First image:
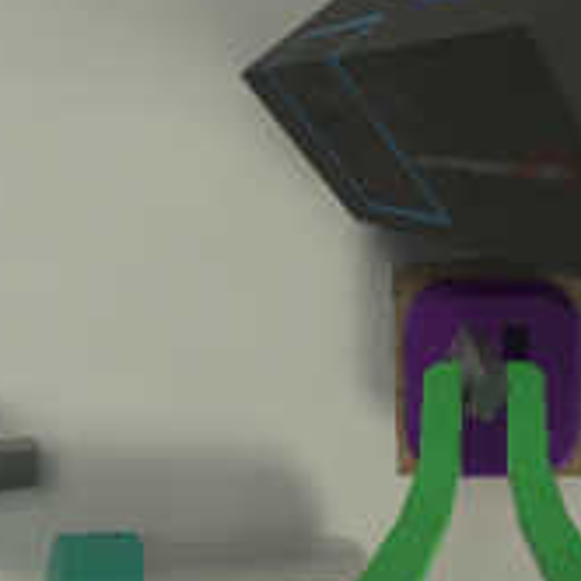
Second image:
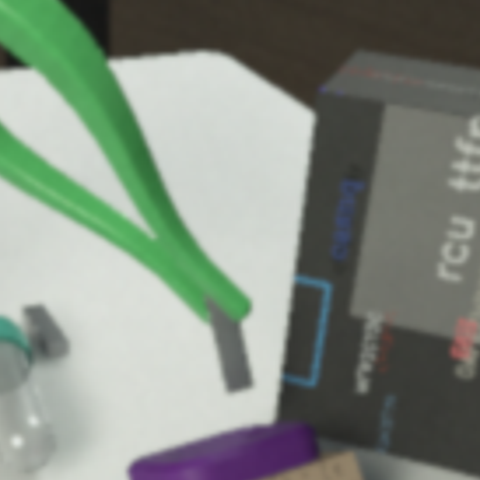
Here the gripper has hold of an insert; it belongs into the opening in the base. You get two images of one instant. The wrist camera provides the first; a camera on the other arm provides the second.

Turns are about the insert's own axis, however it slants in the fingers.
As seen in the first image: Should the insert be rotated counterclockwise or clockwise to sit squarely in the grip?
counterclockwise
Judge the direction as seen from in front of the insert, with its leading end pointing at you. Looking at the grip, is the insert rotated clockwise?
no
